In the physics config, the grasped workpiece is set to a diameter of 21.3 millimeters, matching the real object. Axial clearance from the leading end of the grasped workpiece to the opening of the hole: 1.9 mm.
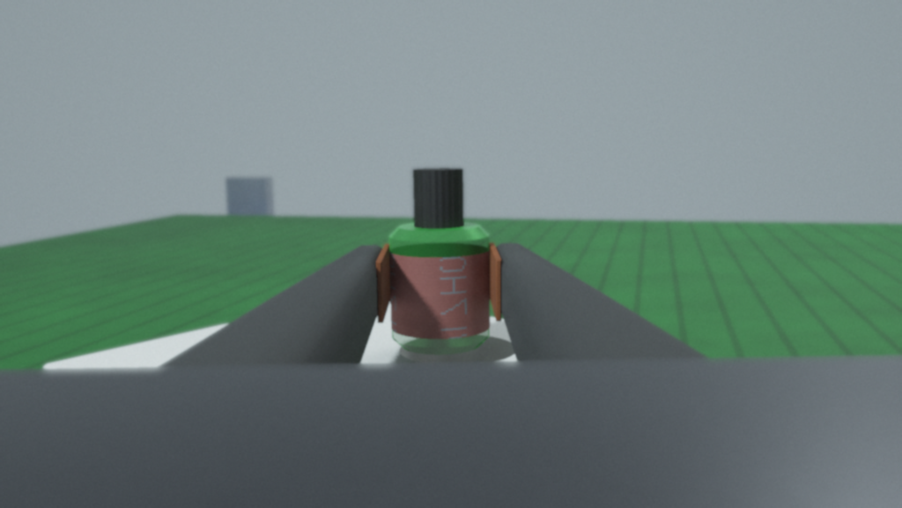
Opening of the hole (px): (458, 348)
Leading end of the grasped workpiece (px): (440, 343)
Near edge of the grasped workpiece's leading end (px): (440, 354)
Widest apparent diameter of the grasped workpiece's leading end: 79 px
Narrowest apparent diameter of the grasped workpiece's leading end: 21 px
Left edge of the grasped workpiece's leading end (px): (401, 344)
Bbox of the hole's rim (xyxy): [399, 334, 517, 365]
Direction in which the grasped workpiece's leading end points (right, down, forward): [0.01, 0.99, 0.15]
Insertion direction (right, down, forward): [0.01, 0.99, 0.15]
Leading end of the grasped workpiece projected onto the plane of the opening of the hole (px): (441, 352)
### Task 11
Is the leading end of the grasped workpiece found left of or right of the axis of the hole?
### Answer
Left
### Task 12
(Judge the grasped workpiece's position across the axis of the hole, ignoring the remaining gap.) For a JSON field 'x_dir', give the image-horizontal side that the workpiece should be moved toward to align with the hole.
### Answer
right
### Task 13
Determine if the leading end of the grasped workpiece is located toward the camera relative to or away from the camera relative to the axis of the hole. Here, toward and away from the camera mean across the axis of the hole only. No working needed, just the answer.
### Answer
Toward
